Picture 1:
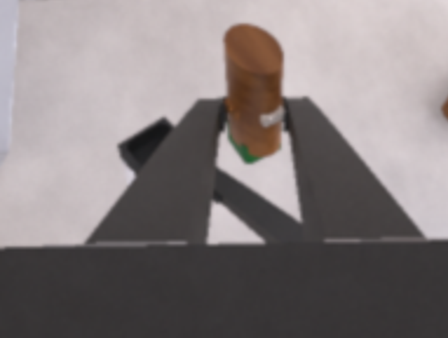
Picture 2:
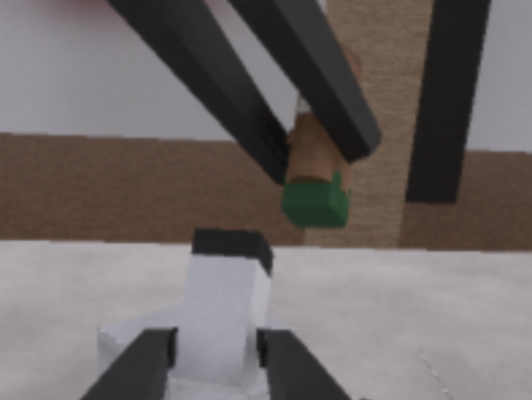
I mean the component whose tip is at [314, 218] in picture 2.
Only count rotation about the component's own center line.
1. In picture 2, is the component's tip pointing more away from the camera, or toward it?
Toward

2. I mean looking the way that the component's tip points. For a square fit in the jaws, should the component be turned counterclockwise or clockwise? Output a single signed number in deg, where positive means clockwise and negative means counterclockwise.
30
